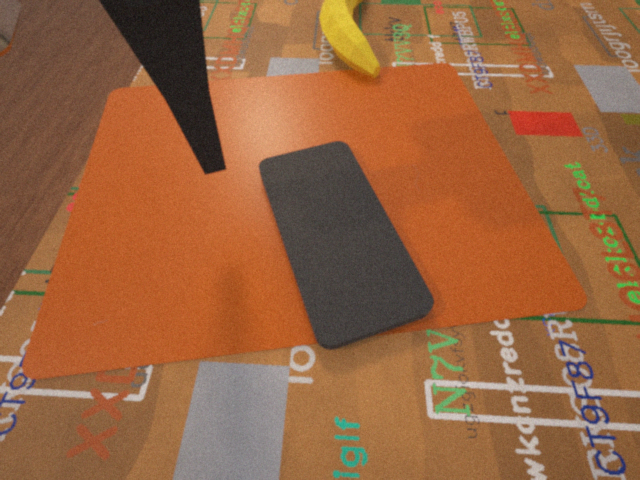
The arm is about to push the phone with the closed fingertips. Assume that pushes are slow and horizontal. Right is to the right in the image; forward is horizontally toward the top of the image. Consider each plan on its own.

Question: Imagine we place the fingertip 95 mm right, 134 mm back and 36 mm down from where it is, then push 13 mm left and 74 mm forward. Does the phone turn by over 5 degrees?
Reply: No.

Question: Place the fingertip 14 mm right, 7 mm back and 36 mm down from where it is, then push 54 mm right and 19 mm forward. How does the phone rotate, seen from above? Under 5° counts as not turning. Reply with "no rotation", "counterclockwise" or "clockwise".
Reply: clockwise

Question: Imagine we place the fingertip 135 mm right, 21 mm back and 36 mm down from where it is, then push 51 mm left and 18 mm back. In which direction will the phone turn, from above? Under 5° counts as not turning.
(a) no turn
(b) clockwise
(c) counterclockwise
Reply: b

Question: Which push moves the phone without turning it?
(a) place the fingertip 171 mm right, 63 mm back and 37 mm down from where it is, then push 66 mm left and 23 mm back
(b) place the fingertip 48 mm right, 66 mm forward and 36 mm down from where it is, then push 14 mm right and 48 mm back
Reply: (b)
